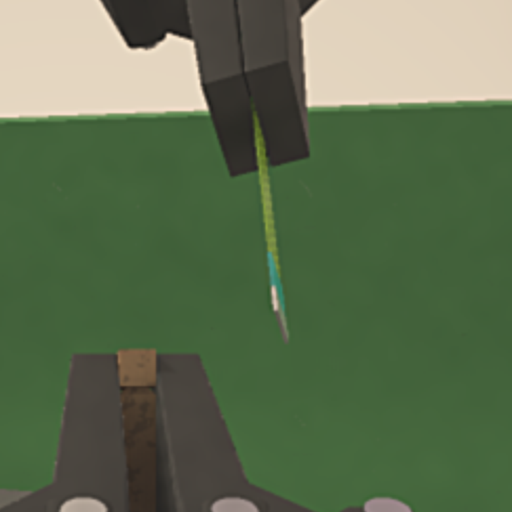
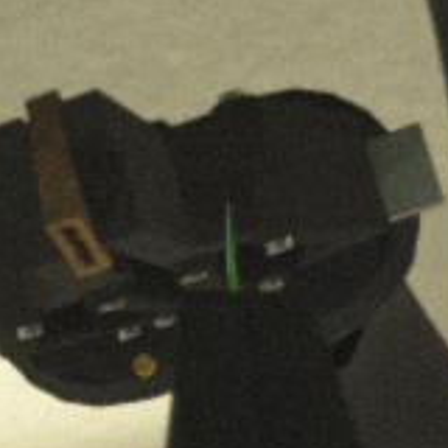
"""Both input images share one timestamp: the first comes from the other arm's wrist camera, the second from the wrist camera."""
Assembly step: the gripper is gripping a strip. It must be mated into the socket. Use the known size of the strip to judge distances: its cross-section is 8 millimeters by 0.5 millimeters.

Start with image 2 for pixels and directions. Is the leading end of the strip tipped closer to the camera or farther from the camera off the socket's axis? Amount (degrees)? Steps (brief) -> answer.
If it were straight, the strip would be seen about 53° from end-on
It's seen about 22° from end-on
Its tail end leans 53 - 22 = 31° closer to the camera, so its leading end points farther from the camera
=> farther, 31°
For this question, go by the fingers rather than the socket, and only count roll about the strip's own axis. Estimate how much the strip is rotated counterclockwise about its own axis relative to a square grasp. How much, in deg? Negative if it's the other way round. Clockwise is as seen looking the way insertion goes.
0
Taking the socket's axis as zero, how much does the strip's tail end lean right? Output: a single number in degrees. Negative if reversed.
-5
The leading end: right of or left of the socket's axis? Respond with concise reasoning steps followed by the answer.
Leading end at (228, 230), socket at (79, 247)
Gap along the axis ≈ 3.3 mm
Pushed straight in, it lands at (223, 211)
Its miss has a component of 148.4 px right
Scale that way ≈ 7.44 px/mm
Offset = 148.4 / 7.44 = 19.9 mm
=> right
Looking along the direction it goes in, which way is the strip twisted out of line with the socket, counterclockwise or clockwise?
It's twisted 21° clockwise out of line.
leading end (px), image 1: (281, 326)
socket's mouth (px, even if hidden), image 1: (135, 352)
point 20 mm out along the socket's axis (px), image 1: (135, 209)
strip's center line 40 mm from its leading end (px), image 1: (257, 120)
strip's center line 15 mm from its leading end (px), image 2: (233, 277)
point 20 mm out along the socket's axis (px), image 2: (101, 370)
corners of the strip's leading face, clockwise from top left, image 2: (227, 202), (231, 202), (229, 258), (226, 258)
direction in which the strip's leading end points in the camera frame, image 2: [0.00, -0.52, 0.85]
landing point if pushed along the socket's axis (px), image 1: (281, 351)
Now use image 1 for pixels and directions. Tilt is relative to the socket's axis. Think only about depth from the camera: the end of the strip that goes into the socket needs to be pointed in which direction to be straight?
Away from the camera
